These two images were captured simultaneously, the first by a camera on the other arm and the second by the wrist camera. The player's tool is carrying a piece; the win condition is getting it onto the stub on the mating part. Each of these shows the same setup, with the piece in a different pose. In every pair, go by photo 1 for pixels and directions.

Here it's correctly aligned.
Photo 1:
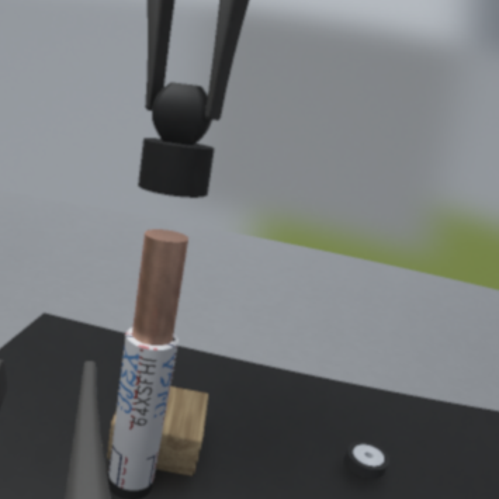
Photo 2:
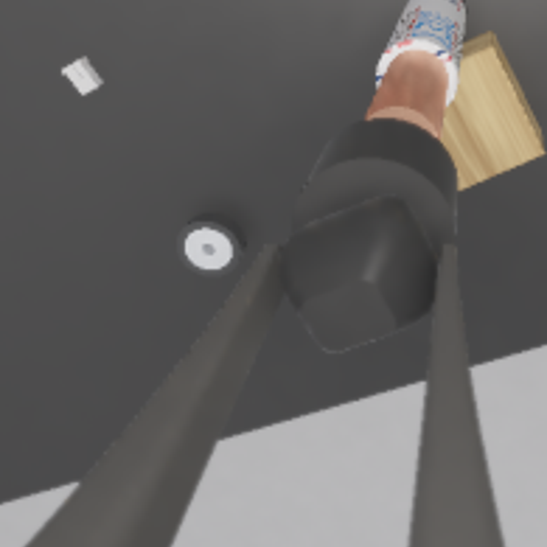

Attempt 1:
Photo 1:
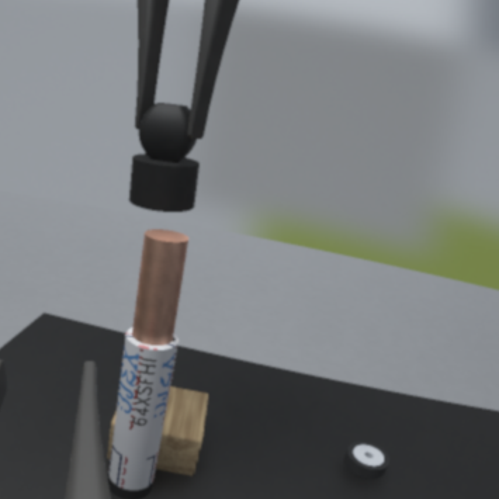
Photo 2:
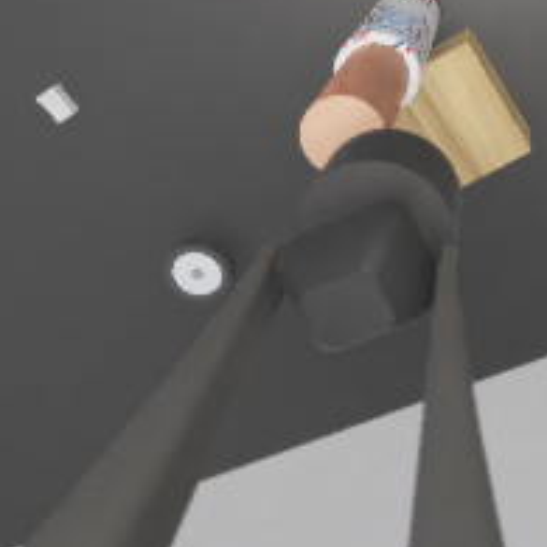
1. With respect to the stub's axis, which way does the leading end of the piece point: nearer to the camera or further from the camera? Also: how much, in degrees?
3 degrees further
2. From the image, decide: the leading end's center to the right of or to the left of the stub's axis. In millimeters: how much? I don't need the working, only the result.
4.4 mm left
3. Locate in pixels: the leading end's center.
(161, 203)
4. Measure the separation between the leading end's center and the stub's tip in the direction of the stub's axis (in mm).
11.9
